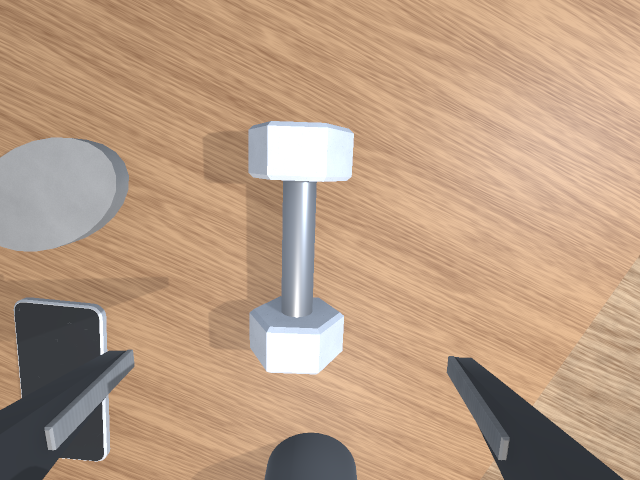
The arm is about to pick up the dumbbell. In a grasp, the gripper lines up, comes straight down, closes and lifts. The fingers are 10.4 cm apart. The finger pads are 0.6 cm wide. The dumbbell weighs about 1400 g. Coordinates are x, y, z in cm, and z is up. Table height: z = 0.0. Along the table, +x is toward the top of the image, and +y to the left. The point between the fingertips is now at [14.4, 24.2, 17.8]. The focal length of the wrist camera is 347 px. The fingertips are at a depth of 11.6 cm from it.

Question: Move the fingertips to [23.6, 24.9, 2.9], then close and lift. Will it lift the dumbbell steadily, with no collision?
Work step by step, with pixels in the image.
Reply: Open fingertips: [223, 123] and [372, 125]
Their height above the table: 2.9 cm
Way in: clear.
The fingers overlap it by 3.2 cm from their tips.
They meet a corner or a slope.
That's too steep for friction to hold.
Answer: No.

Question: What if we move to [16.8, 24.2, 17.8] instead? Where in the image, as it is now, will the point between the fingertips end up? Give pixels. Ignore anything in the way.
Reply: [288, 292]

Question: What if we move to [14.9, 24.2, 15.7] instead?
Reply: [295, 319]
